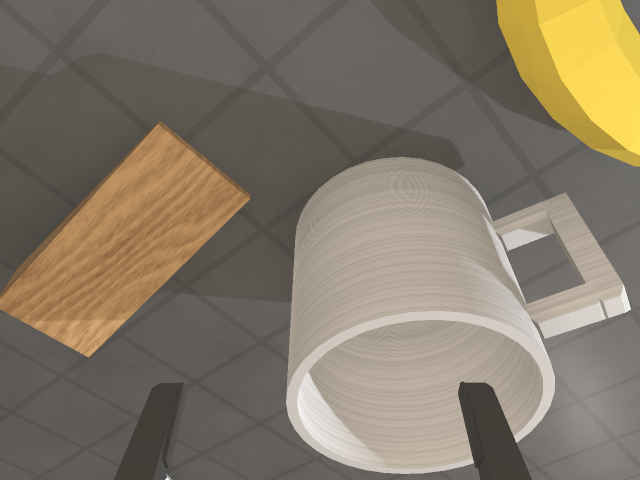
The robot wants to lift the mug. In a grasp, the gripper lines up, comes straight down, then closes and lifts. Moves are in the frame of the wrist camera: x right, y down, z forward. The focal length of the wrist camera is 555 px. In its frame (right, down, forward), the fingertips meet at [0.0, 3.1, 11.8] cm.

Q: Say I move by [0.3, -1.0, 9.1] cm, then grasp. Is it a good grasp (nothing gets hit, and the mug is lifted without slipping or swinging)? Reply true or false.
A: true

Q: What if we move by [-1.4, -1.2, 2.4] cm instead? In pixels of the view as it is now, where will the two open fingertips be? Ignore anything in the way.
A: [154, 316] and [380, 316]

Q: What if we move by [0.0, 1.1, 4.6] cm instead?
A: [223, 383] and [419, 382]
